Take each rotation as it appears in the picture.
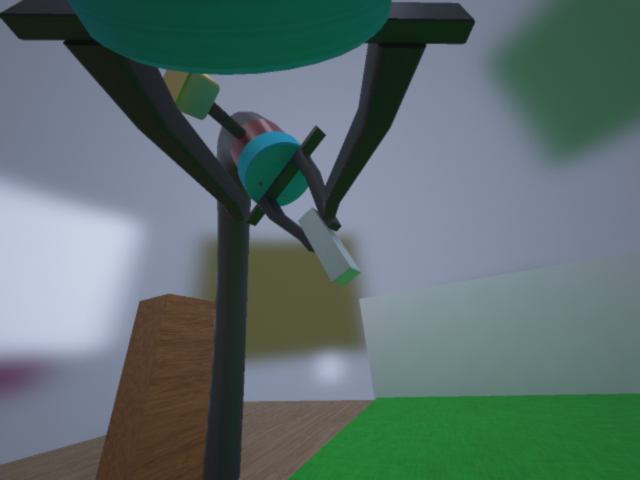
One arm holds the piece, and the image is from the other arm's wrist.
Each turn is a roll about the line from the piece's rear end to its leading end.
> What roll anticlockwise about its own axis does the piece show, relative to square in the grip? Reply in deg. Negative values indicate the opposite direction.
-6
